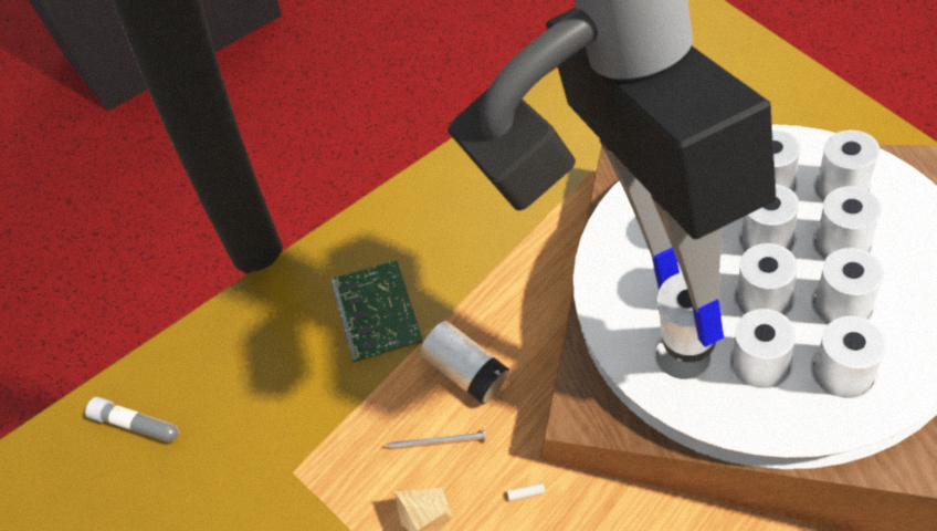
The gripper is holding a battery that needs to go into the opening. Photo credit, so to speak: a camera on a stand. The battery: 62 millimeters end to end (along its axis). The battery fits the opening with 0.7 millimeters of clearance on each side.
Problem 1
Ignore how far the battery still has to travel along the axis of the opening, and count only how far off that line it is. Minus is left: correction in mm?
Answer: -4.0 mm
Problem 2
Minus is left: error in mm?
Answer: 4.0 mm
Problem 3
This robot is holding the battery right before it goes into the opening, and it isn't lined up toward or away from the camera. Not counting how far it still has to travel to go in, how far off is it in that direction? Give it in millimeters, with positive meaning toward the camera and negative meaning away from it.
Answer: -2.2 mm
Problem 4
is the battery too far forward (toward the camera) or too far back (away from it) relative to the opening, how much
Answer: too far back, 2.2 mm
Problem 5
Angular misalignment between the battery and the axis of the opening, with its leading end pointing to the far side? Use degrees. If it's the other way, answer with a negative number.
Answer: 7
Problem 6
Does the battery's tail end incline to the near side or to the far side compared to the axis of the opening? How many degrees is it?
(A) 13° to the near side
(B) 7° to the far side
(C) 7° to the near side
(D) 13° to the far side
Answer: C
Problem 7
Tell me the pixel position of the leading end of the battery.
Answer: [688, 337]
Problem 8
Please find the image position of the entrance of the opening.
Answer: [682, 354]
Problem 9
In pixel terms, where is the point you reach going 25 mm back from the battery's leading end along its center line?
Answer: [688, 322]
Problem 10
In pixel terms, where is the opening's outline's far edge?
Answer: [682, 330]
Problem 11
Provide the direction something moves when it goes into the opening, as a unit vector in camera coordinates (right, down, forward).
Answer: [0.25, 0.53, 0.81]
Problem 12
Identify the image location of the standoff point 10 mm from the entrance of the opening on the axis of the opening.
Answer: [682, 347]
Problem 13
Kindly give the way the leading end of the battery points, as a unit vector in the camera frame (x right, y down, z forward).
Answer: [0.26, 0.43, 0.86]
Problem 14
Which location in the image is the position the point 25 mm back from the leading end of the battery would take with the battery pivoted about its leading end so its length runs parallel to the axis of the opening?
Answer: [688, 318]
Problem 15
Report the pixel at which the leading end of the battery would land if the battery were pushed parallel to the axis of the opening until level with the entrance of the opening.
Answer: [689, 351]
